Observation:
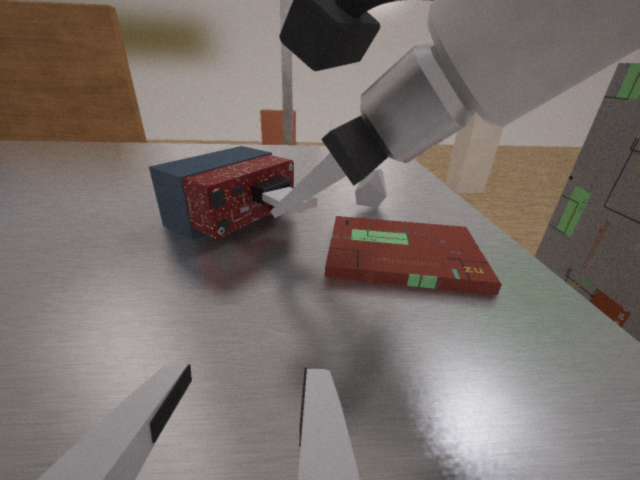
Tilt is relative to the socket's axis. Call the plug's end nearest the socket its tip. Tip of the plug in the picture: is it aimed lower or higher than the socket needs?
higher
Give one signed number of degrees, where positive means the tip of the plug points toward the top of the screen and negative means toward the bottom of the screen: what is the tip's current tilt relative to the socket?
6
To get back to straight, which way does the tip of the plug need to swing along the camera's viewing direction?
Toward the camera
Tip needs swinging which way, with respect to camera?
Toward the camera.
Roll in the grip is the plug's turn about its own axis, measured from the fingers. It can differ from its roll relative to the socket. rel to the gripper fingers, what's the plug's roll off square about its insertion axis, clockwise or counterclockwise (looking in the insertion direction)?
clockwise
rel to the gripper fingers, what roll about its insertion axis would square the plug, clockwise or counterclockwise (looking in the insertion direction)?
counterclockwise
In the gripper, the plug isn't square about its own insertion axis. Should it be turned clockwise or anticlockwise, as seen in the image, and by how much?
anticlockwise, 7°
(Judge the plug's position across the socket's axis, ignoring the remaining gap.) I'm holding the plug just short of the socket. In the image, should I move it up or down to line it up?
up
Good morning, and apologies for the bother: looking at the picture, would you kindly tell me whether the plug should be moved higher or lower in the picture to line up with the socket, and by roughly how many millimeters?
Higher, by 2 mm
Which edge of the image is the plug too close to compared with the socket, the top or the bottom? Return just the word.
bottom
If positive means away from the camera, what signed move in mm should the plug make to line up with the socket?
+7 mm
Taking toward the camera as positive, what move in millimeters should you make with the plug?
-7 mm
